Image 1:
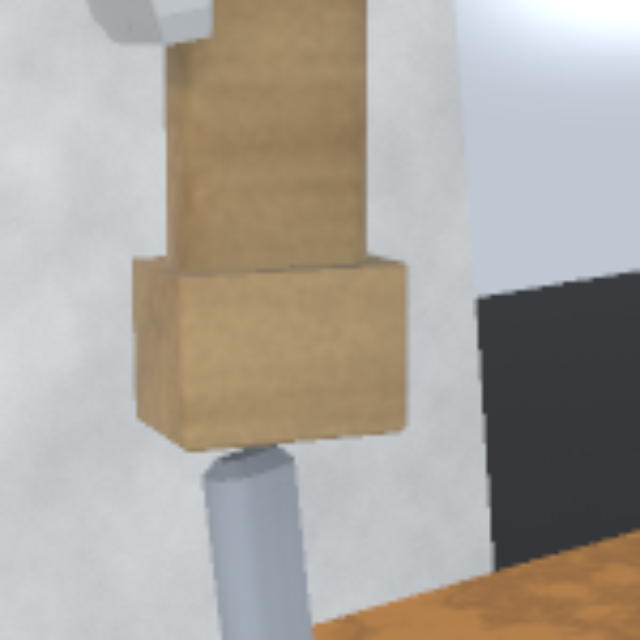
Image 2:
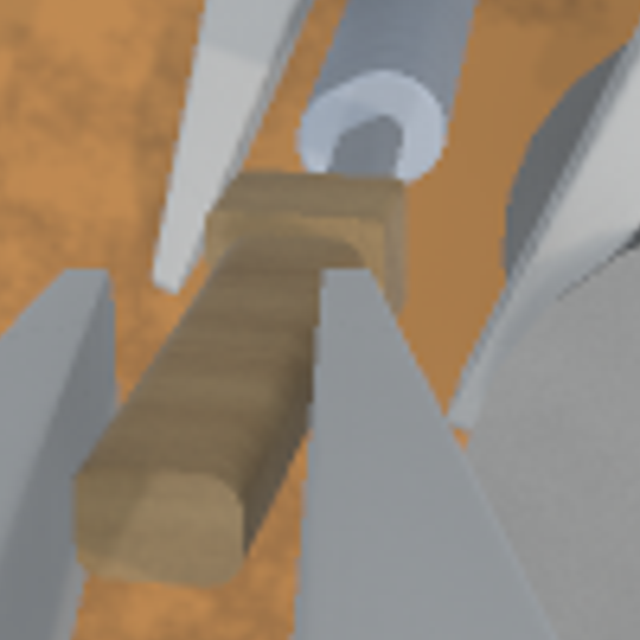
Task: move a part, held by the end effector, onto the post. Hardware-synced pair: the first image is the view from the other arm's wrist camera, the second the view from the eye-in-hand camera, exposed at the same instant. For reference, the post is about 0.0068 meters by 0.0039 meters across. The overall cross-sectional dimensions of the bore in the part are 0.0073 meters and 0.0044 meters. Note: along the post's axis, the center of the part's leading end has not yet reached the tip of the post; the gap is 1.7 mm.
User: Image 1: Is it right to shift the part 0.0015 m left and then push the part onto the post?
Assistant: Not yet. Swing the part's rear end 5° left, pivoting on its leading end. Turn it 29° counterclockwise, as seen from its rear end. Then make that move, and slide it straight on.

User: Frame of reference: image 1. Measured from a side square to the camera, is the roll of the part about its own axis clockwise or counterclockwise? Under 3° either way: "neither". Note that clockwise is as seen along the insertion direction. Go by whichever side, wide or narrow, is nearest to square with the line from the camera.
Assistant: counterclockwise
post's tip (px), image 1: [247, 452]
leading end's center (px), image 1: [268, 425]
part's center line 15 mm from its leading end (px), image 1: [266, 185]
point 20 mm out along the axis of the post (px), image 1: [215, 134]
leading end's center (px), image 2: [321, 236]
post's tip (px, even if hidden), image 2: [340, 237]
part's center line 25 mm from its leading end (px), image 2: [251, 358]
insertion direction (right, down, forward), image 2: [0.08, -0.32, 0.95]
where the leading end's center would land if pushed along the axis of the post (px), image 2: [324, 229]
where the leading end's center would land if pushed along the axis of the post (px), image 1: [271, 450]
